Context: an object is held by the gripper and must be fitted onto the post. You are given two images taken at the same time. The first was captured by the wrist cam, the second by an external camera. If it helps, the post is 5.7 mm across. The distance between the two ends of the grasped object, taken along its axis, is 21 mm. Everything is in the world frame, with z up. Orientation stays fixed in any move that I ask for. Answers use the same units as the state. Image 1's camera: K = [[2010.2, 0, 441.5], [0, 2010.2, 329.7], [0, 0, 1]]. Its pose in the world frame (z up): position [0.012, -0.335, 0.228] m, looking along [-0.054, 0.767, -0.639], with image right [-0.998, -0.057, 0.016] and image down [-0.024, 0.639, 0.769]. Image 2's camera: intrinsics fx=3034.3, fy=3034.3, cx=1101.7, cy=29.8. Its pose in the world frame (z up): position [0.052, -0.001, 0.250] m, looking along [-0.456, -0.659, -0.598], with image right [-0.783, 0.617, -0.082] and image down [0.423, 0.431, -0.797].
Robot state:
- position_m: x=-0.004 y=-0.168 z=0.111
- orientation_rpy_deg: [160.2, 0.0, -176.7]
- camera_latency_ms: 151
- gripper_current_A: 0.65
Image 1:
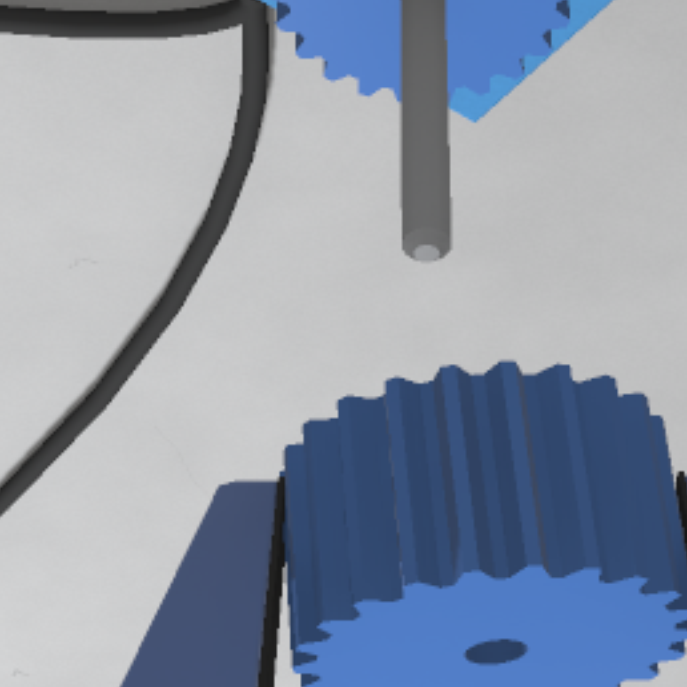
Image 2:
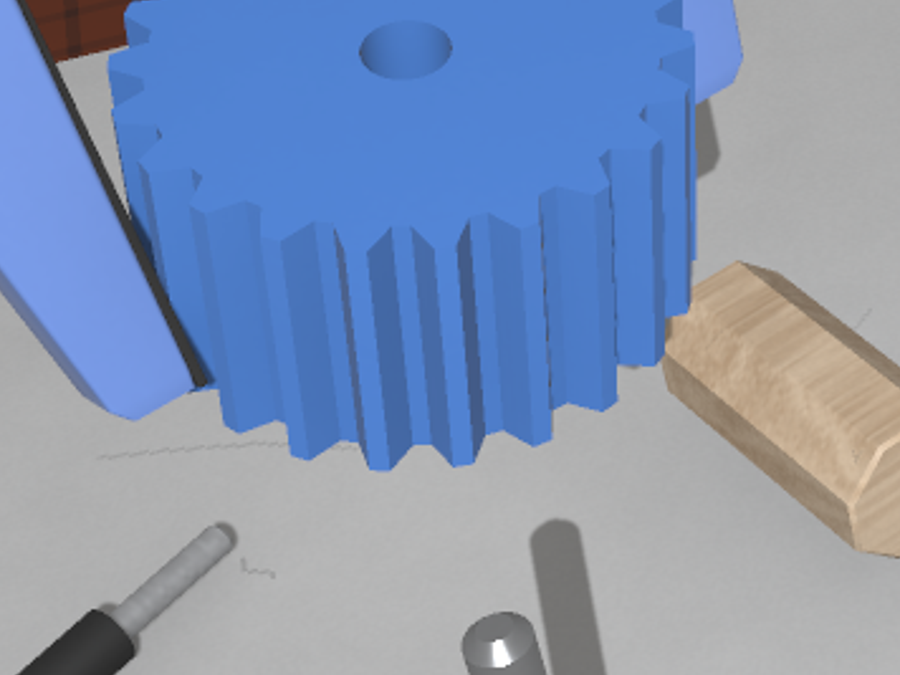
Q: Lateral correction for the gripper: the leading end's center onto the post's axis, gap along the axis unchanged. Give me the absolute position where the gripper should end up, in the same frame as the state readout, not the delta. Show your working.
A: Now at x=-0.004 y=-0.168 z=0.111
Move by x=0.004 y=0.005 z=0.000
x: -0.004 + 0.004 = 0.000
y: -0.168 + 0.005 = -0.163
z: 0.111 + 0.000 = 0.111
=> x=0.000 y=-0.163 z=0.111

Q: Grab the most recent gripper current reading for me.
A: 0.65 A
